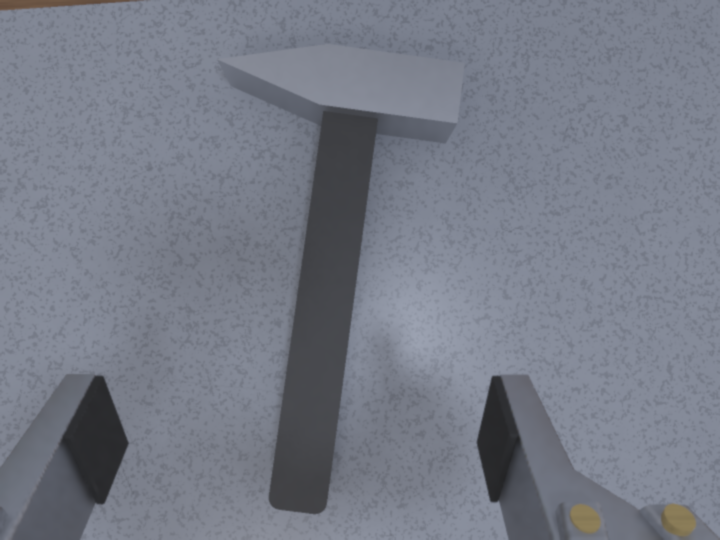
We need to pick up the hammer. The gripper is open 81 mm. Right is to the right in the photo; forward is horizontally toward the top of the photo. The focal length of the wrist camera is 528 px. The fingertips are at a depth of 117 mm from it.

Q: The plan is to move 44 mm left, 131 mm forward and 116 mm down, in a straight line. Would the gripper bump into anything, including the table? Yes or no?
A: Yes

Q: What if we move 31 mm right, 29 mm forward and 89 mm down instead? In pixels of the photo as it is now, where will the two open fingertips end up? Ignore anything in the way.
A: (296, 293) and (500, 294)

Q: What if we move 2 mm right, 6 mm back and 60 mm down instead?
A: (200, 394) and (442, 394)

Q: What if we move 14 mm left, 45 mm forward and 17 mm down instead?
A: (99, 222) and (410, 225)

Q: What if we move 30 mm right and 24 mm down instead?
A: (269, 393) and (570, 393)
